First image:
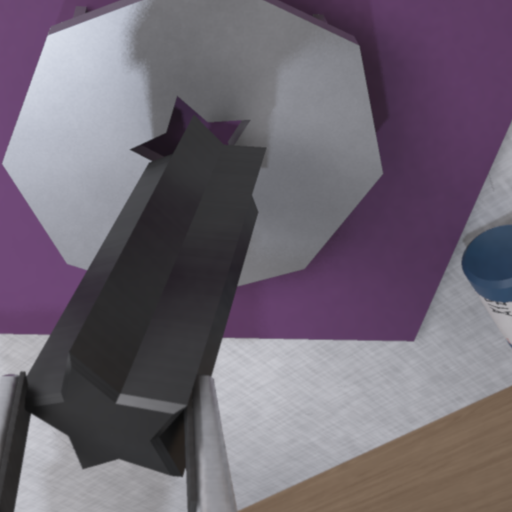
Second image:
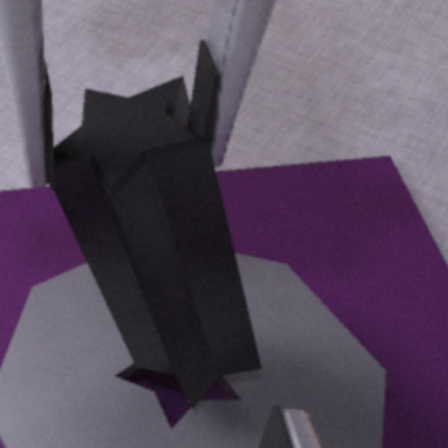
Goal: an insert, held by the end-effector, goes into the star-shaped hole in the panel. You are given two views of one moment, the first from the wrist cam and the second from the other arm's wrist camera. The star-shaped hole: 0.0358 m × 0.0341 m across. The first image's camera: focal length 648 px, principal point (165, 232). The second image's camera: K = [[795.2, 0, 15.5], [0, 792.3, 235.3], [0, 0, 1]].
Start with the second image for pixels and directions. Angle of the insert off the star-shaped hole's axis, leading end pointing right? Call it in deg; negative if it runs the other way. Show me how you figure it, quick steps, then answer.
Leading end at (199, 352)
50 mm back along its center line: (162, 243)
If it were straight, that would be at (225, 239)
The difference has a component of 60.8 px left
At about 4.44 px/mm, that's 60.8 / 4.44 = 13.7 mm
Its rear end leans asin(13.7 / 50) = 16° that way, so its leading end points right
=> 16
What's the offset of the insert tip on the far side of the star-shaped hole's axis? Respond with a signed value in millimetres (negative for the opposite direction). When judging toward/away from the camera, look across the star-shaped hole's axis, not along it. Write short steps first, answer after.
The second image: leading end at (199, 352), star-shaped hole at (179, 370)
The first image: leading end at (211, 170), star-shaped hole at (194, 151)
Let g be the gap along the axis, d the offset away from the second image's camera, and s the offset to the right in the second image
s ≈ 4.2 mm
In the second image it looks 6.1 mm out along the axis: 0.51 g + 0.86 d - 0.02 s = 6.1
In the first image it looks 5.7 mm out along the axis: 0.55 g - 0.72 d + 0.41 s = 5.7
Solving: g = 9.4 mm, d = 1.6 mm
=> 1.6
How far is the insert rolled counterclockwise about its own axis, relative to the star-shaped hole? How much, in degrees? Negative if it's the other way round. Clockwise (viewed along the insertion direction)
2
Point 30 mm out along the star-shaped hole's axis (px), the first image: (199, 216)
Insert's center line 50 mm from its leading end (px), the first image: (162, 286)
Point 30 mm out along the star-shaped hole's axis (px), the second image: (191, 312)
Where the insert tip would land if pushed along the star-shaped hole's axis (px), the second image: (195, 368)
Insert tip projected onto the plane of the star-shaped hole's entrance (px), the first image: (209, 151)
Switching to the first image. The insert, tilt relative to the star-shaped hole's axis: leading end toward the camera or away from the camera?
Away
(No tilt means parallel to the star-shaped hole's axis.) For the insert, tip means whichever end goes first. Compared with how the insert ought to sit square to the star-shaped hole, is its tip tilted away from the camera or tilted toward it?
Away from the camera
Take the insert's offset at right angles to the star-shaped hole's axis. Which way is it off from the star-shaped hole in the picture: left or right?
Right
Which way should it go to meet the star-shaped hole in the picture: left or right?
Left
